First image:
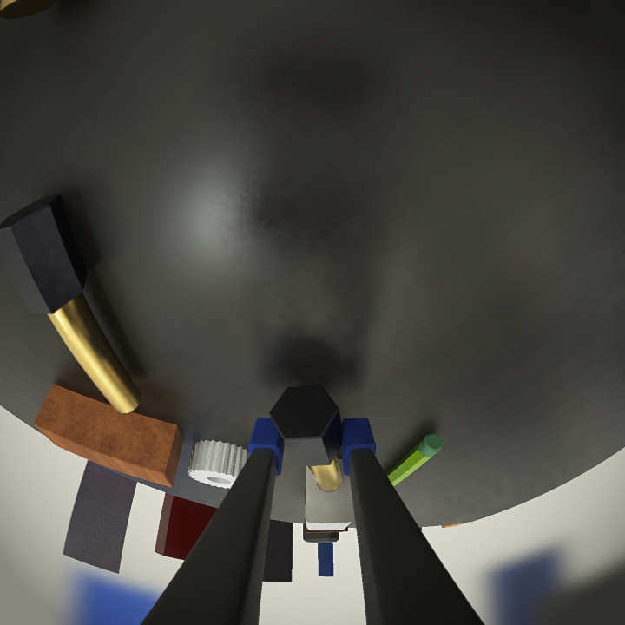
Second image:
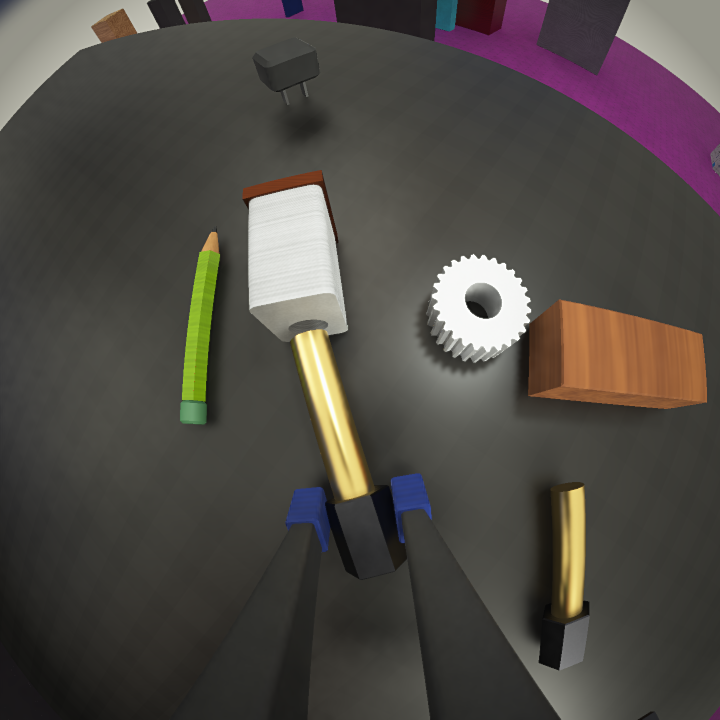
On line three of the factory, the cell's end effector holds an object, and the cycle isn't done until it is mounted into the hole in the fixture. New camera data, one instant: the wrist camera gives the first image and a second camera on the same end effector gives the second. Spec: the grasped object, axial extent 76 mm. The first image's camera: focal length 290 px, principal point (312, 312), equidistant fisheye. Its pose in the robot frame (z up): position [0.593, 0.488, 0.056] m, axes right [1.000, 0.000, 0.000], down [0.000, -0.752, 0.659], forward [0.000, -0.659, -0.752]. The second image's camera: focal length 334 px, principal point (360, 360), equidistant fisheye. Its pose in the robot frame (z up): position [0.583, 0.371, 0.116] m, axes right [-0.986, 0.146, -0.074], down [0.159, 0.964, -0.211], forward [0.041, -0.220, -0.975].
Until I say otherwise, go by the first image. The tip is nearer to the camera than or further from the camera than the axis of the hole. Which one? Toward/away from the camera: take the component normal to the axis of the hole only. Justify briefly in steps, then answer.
The first image: tip at (329, 480), hole at (329, 480)
The second image: tip at (308, 337), hole at (308, 327)
Let g be the gap along the axis, d the offset away from the first image's camera, and s the offset to the right in the first image
s ≈ 0.2 mm
In the first image it looks 0.1 mm out along the axis: 0.27 g + 0.96 d = 0.1
In the second image it looks 3.5 mm out along the axis: 0.94 g + 0.33 d = 3.5
Solving: g = 4.1 mm, d = -1.0 mm
Final answer: Nearer
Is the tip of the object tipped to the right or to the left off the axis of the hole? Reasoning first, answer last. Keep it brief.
Tip at (329, 480)
50 mm back along its center line: (315, 444)
If it were straight, that would be at (336, 444)
The difference has a component of 20.3 px to the left
At about 2.74 px/mm, that's 20.3 / 2.74 = 7.4 mm
Its tail end leans asin(7.4 / 50) = 9° that way, so its tip points to the right
Final answer: Right
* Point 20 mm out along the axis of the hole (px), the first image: (331, 469)
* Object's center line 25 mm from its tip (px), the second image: (329, 412)
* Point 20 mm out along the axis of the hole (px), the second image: (315, 386)
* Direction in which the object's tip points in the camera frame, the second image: [-0.29, -0.93, 0.22]
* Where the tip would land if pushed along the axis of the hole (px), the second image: (307, 326)
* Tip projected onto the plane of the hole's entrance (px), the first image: (329, 482)
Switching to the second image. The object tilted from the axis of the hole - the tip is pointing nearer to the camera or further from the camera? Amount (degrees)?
Further, 1 deg
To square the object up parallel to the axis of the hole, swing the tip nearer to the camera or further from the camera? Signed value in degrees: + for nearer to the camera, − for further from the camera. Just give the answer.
1
